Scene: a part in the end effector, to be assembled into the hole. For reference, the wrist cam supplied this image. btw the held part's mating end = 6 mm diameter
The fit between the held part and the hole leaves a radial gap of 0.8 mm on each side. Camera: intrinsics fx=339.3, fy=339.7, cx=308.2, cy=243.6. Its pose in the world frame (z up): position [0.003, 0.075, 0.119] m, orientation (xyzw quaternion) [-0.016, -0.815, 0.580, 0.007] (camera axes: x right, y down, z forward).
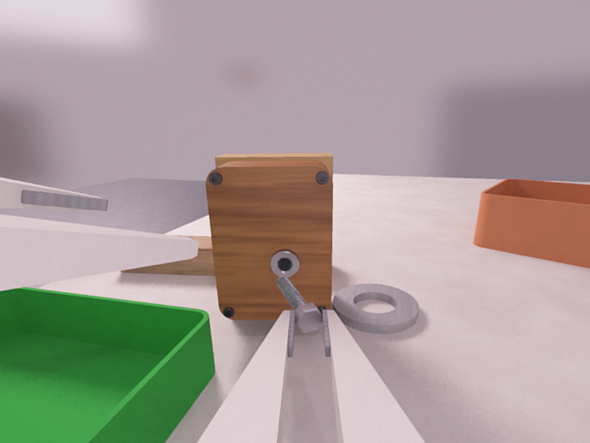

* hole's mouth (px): (284, 265)
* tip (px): (282, 281)
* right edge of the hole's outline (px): (291, 266)
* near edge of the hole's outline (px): (285, 258)
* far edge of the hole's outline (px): (283, 271)
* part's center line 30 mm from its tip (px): (302, 310)
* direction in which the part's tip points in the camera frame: [-0.33, -0.27, 0.90]
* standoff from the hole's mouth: 17.7 mm
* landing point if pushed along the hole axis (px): (284, 266)
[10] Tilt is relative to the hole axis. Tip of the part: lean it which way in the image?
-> Right
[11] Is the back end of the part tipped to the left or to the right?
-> right
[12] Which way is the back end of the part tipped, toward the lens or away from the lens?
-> Toward the lens
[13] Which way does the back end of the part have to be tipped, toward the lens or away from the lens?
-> Away from the lens
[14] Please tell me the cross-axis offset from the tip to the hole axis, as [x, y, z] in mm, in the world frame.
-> [0.0, 0.0, 0.8]
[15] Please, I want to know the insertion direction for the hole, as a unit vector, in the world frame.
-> [-0.03, -1.00, 0.00]
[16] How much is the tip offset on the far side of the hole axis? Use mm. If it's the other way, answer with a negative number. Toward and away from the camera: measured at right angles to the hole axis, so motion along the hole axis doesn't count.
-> 0.8
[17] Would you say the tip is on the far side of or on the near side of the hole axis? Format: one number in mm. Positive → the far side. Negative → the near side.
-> 0.8
